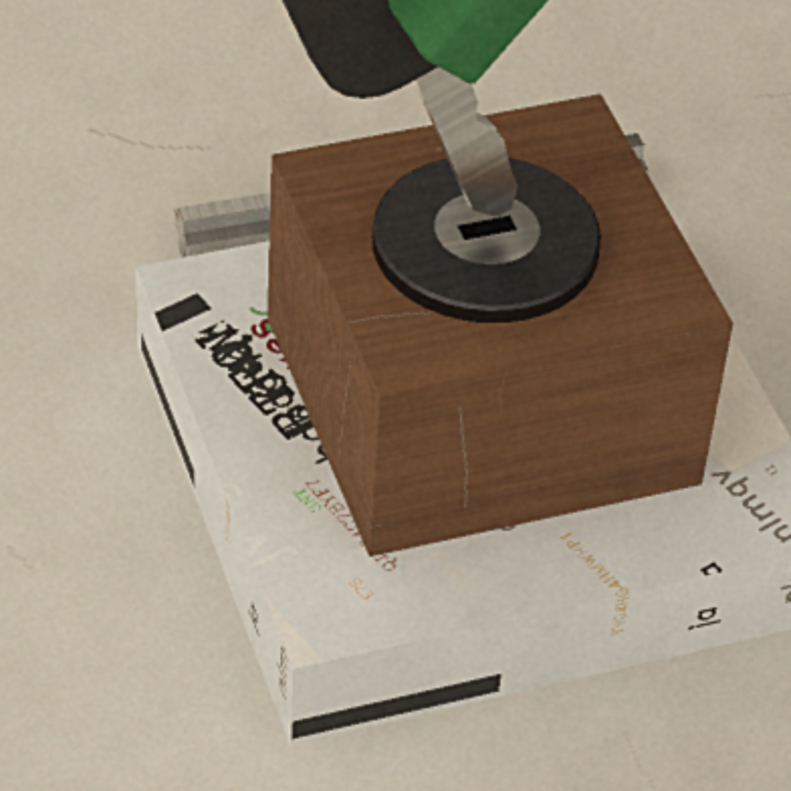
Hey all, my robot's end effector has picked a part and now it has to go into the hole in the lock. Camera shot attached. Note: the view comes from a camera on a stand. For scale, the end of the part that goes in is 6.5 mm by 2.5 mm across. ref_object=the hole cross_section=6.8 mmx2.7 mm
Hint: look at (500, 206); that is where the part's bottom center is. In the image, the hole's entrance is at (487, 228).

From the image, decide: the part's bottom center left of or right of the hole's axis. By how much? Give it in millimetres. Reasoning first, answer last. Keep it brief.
Bottom at (500, 206), hole at (487, 228)
Gap along the axis ≈ 3.9 mm
Pushed straight in, it lands at (497, 231)
Its miss has a component of 10.7 px right
Scale that way ≈ 8.42 px/mm
Offset = 10.7 / 8.42 = 1.3 mm
So: 1.3 mm right
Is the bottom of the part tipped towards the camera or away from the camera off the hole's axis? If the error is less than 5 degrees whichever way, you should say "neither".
Away
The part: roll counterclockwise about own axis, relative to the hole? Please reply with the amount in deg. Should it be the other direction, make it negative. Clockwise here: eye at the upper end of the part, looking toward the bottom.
+5
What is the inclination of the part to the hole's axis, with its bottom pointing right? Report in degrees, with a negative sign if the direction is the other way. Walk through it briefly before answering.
Bottom at (500, 206)
20 mm back along its center line: (451, 92)
If it were straight, that would be at (514, 75)
The difference has a component of 60.1 px left
At about 8.88 px/mm, that's 60.1 / 8.88 = 6.8 mm
Its upper end leans asin(6.8 / 20) = 20° that way, so its bottom points right
So: +20
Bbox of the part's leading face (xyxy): [488, 196, 511, 217]
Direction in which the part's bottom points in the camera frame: [0.33, 0.57, 0.76]
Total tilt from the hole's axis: 21 degrees
